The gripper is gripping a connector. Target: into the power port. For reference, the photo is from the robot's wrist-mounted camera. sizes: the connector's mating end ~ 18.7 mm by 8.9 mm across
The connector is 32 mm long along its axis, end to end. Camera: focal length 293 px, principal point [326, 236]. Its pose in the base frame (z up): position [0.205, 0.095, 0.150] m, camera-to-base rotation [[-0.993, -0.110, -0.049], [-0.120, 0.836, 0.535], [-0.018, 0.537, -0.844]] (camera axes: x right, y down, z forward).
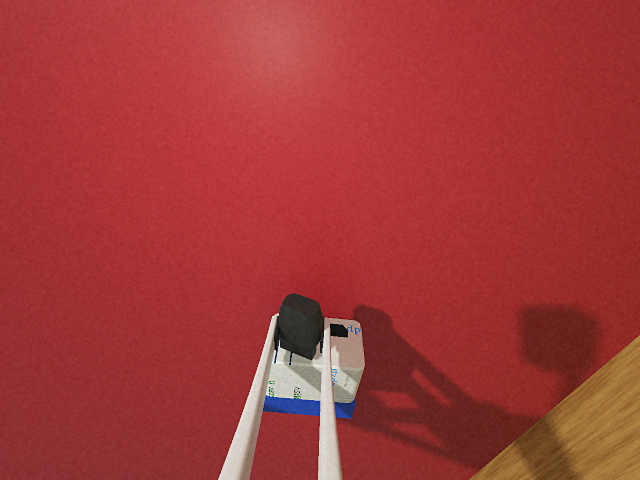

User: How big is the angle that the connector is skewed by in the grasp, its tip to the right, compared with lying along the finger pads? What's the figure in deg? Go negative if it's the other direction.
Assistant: 0
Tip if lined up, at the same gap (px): [332, 327]
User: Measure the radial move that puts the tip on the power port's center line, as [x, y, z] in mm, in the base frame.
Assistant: [-17.6, 0.0, -15.7]
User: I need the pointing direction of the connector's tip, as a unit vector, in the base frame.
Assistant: [-0.05, 1.00, 0.03]
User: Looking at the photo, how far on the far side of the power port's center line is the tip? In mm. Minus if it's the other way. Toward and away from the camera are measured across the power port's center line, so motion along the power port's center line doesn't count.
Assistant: -17
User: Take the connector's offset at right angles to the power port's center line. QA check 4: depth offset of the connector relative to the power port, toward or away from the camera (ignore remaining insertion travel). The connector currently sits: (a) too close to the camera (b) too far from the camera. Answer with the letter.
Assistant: a
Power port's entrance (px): [331, 329]
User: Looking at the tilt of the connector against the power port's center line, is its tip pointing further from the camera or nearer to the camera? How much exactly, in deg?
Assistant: Nearer, 1 deg
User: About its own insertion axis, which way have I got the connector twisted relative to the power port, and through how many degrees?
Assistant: Clockwise, through 21 degrees.
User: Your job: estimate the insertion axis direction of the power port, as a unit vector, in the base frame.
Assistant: [0.00, 1.00, 0.00]
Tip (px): [299, 347]
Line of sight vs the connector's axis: 38 deg
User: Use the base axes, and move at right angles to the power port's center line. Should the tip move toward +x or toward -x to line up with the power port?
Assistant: -x
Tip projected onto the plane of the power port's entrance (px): [299, 350]
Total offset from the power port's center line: 24 mm
